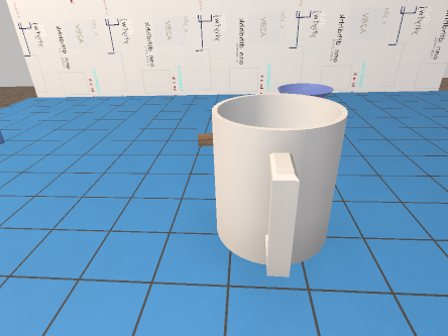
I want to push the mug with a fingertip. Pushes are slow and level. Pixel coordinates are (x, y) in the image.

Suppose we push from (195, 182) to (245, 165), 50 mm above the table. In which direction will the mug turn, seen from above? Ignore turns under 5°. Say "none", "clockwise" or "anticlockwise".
clockwise
